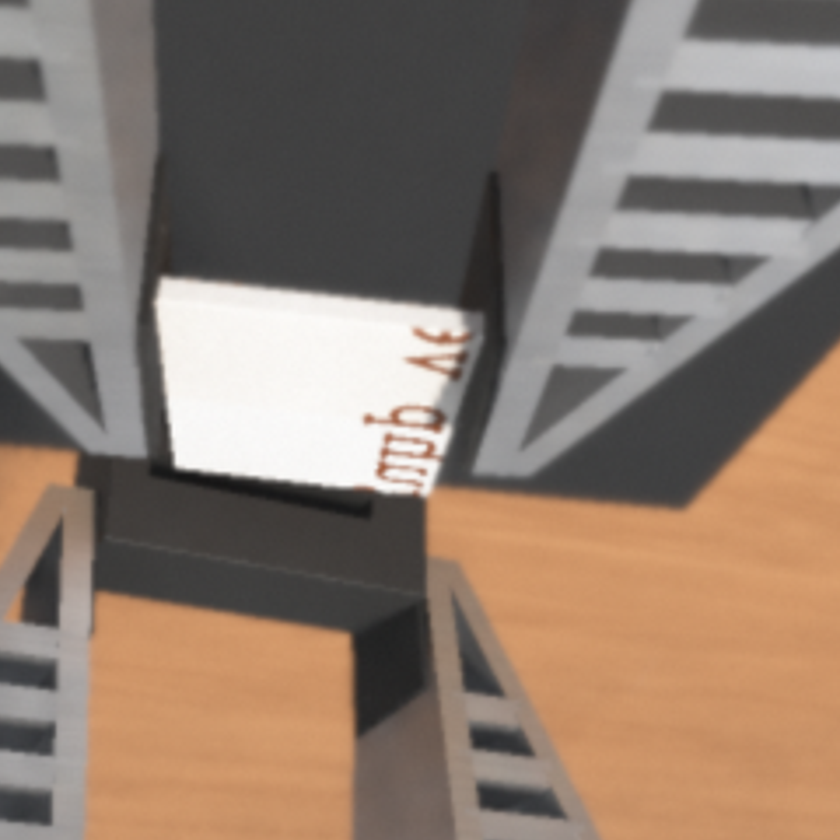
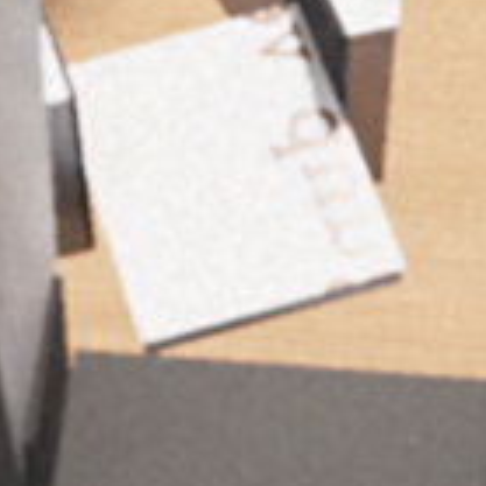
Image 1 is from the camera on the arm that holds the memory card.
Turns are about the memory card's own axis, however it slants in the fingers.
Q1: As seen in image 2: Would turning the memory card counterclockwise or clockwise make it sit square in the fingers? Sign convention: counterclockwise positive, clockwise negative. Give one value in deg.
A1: -3.8
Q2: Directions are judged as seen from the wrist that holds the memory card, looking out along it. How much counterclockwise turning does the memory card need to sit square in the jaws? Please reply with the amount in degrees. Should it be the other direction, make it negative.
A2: +3.8
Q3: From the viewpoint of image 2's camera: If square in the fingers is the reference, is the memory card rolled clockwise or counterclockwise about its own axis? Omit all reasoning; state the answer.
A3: Counterclockwise
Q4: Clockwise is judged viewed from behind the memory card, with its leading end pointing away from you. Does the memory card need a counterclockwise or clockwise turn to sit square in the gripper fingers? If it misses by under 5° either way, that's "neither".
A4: neither
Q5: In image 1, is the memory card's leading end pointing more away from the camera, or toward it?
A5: Away
